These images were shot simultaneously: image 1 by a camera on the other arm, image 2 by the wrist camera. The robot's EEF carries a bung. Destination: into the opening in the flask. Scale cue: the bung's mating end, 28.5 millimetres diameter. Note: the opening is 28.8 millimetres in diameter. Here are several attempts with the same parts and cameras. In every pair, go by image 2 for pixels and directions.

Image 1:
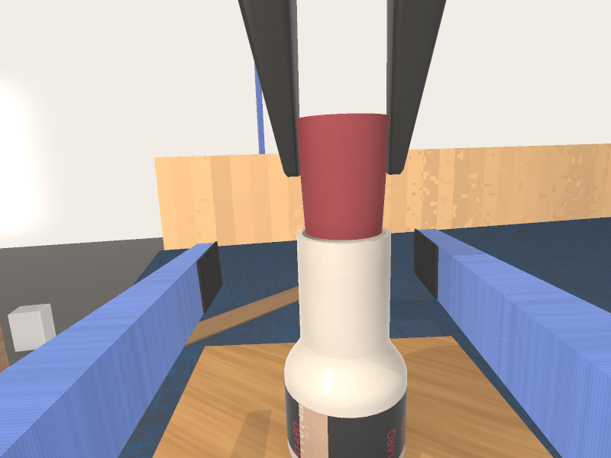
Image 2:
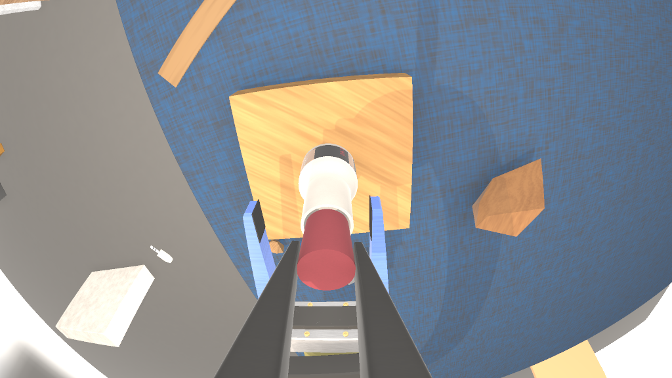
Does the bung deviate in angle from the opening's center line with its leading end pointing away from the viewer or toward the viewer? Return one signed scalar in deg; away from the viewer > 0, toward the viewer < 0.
0
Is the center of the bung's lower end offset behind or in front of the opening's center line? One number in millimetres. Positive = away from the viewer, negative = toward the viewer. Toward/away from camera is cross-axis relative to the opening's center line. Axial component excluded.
0
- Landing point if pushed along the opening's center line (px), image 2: (327, 226)
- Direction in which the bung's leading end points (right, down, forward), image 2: [0.00, -0.50, 0.87]

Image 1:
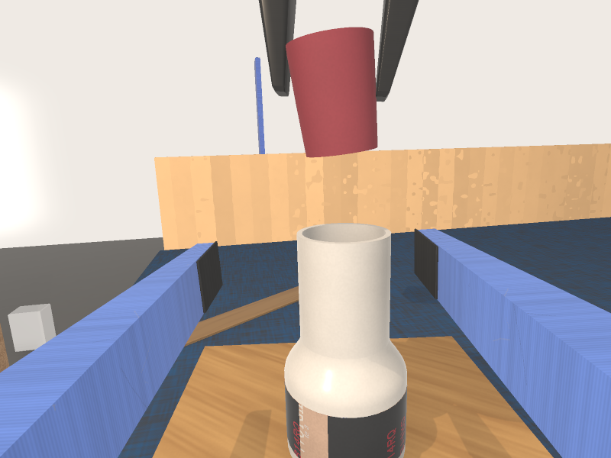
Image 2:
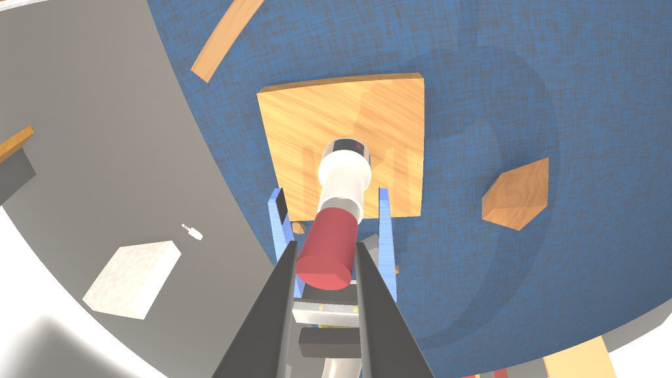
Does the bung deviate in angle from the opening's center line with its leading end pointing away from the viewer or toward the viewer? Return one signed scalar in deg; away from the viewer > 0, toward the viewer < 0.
-5
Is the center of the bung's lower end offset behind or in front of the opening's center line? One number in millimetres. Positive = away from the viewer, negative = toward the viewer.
-14
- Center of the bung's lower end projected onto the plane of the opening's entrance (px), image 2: (339, 197)
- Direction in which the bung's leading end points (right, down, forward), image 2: [0.20, -0.61, 0.77]

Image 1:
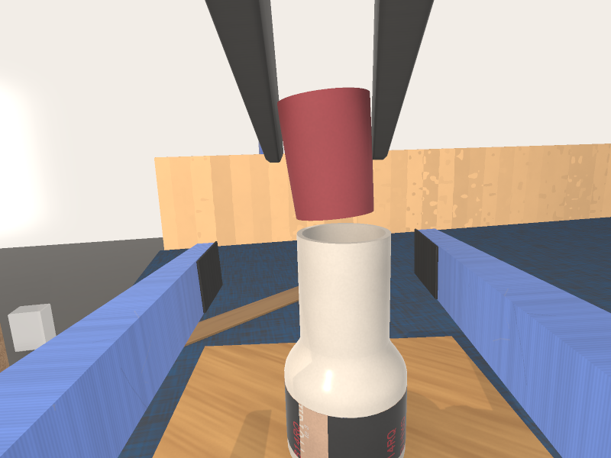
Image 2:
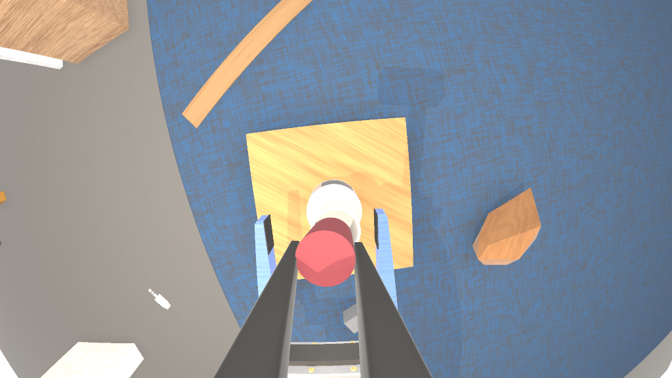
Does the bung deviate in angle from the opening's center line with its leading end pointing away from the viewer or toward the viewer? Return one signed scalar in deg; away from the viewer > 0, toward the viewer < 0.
3
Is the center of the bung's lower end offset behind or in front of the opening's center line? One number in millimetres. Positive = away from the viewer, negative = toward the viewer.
2
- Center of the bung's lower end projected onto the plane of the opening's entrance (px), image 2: (331, 234)
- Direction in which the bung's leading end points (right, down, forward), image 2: [0.08, -0.12, 0.99]
